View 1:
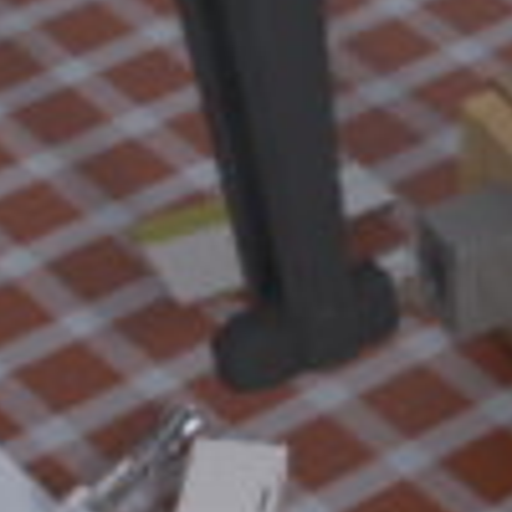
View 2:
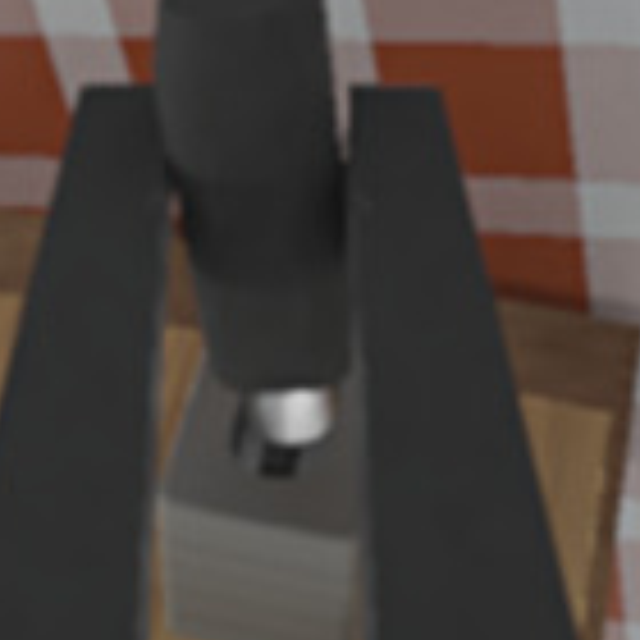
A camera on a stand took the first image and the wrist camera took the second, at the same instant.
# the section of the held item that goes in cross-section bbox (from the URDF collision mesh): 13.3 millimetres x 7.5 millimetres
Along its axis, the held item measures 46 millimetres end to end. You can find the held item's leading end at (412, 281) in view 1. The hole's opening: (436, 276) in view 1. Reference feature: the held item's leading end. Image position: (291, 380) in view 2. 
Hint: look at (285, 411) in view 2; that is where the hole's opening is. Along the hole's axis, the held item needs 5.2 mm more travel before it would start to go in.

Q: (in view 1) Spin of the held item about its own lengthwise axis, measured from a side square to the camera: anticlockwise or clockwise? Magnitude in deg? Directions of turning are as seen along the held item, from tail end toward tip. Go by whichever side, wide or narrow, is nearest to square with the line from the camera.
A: Can't tell exactly from this view: probably between 37° clockwise and 0°. I'd look again from closer, or from another side.

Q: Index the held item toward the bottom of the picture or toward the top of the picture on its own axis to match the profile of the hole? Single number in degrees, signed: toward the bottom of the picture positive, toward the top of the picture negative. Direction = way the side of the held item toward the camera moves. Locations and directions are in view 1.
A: 13

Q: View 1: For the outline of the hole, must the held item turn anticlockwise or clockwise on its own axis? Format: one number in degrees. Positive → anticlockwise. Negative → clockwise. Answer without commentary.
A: -13

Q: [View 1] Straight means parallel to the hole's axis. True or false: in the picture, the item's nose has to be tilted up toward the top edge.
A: False

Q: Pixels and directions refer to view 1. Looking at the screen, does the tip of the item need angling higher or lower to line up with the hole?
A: Lower

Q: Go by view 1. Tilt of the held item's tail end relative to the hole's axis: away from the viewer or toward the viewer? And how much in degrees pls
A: 4° toward

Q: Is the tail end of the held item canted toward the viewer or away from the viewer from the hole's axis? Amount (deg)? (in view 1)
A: 4° toward
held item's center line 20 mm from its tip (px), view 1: (332, 316)
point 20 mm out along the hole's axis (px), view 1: (350, 306)
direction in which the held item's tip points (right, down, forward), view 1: [0.83, -0.40, 0.40]
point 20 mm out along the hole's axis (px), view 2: (286, 262)
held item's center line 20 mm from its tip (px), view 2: (267, 219)
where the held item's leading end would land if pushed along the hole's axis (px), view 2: (291, 416)
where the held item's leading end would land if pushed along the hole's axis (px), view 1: (434, 273)
